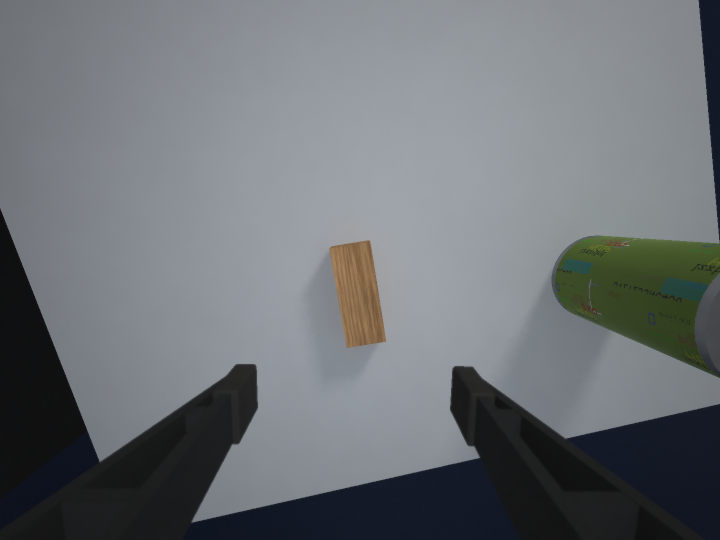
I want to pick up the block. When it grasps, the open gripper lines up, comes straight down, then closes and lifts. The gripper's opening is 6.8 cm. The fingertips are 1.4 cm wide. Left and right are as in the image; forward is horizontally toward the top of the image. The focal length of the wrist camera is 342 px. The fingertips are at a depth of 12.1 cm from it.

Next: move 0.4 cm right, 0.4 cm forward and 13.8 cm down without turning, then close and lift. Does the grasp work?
Yes.
